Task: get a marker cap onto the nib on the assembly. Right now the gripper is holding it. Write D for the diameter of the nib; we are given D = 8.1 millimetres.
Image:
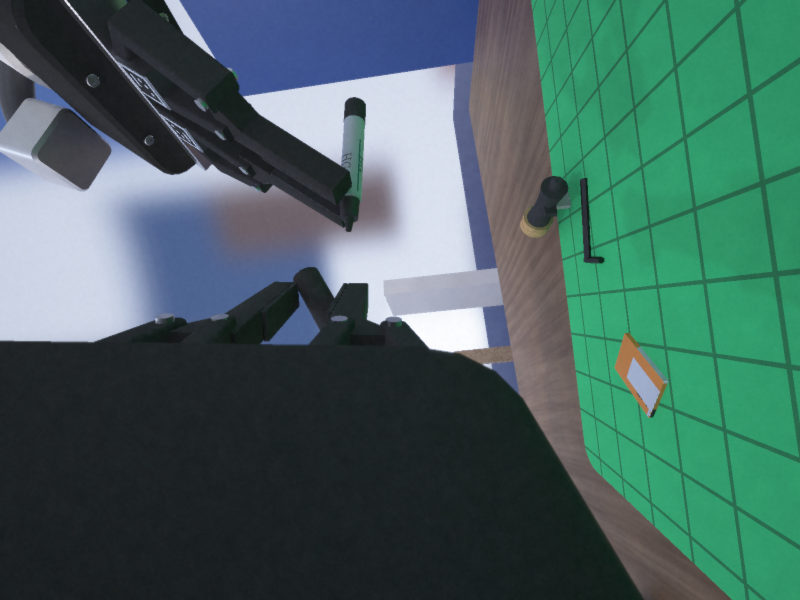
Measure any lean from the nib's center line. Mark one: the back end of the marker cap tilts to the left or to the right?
right
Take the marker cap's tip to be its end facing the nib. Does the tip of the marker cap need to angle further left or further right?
Further right
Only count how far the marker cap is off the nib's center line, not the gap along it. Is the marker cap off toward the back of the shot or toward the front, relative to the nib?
Toward the back
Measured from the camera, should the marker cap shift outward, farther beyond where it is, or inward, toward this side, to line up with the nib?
Inward
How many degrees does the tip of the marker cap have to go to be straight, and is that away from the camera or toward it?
16.6°, toward the camera
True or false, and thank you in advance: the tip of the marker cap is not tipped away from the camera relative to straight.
False
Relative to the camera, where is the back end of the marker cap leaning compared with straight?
Toward the camera
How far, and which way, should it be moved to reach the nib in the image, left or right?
16.1 mm right
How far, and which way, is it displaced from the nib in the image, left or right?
16.1 mm left
